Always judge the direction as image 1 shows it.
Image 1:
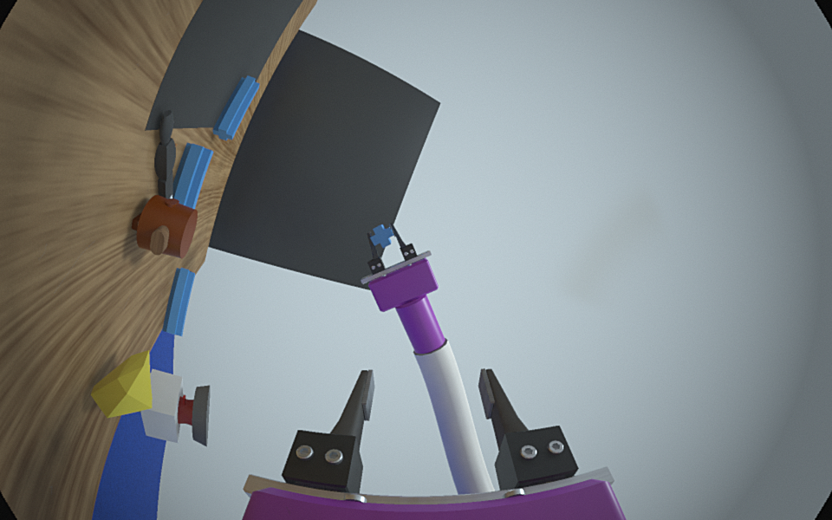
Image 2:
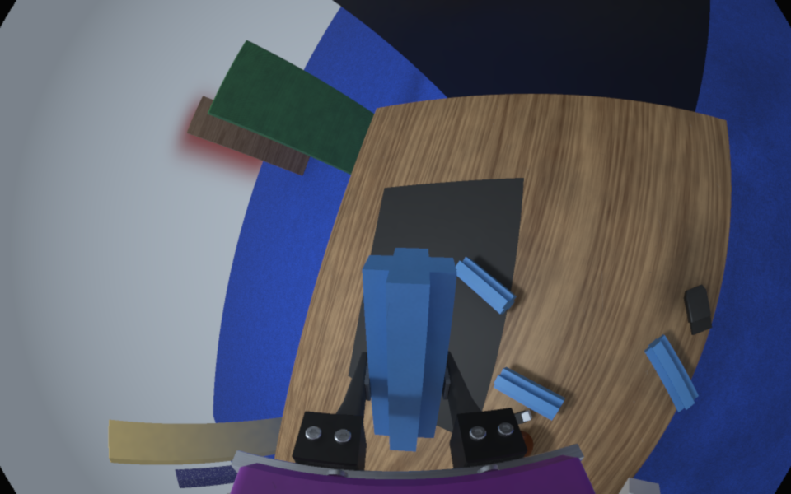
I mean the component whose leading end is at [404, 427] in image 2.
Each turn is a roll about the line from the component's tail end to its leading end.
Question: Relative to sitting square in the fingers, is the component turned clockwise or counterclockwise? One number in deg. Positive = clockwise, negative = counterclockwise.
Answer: -5.3
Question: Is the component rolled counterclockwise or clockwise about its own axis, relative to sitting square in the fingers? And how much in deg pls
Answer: counterclockwise, 5.3 deg
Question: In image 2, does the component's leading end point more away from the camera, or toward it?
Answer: away
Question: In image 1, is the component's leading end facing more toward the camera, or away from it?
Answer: toward
